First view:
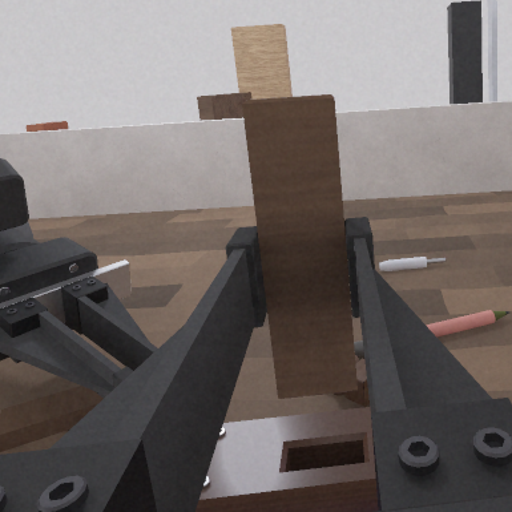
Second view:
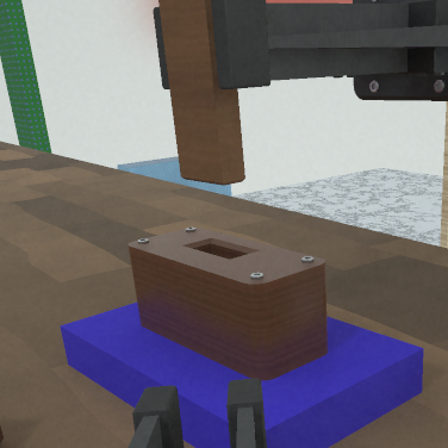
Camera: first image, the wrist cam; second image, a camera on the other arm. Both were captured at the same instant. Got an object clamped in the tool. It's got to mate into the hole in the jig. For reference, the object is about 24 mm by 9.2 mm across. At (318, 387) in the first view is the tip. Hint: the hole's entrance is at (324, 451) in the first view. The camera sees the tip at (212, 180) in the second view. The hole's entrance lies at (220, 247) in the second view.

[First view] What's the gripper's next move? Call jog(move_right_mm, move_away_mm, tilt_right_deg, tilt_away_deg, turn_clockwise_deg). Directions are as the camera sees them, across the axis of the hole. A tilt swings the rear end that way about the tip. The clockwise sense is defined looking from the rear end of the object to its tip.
jog(-0.2, -0.2, 0, 0, 0)
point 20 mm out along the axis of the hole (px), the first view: (319, 397)
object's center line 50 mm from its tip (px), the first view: (303, 234)
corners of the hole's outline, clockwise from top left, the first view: (287, 444), (362, 435), (364, 458), (284, 468)
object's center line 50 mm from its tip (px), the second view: (194, 13)
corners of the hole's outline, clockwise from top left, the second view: (187, 245), (210, 239), (253, 250), (230, 257)
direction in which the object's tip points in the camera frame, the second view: [0.05, 0.91, 0.41]
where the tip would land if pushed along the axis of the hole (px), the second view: (219, 248)
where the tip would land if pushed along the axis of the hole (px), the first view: (325, 450)
